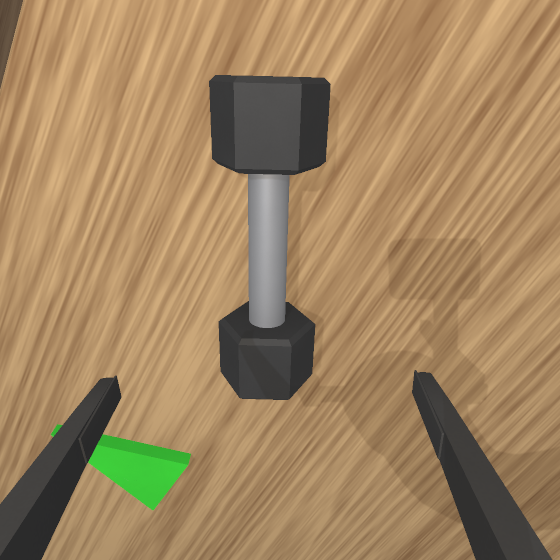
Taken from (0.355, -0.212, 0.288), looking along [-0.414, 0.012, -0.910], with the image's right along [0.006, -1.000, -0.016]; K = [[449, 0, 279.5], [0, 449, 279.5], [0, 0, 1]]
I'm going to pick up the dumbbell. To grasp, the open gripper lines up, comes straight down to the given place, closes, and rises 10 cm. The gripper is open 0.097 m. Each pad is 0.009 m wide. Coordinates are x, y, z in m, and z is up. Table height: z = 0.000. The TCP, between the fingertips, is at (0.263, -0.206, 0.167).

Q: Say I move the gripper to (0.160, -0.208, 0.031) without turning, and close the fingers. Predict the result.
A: A finger catches its edge, and pushes it aside.

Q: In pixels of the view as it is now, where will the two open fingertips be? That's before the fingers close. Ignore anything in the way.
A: (209, 383) and (347, 380)

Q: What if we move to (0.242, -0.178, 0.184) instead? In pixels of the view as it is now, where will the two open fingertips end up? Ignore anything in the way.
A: (25, 470) and (329, 467)

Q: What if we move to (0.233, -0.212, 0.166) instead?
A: (150, 449) and (418, 446)

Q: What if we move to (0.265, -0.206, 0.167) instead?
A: (118, 379) and (414, 374)

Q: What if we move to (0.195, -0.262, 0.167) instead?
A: (286, 528) and (536, 526)

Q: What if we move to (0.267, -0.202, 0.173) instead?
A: (98, 385) and (407, 380)

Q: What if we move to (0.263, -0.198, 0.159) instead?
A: (106, 370) and (384, 365)
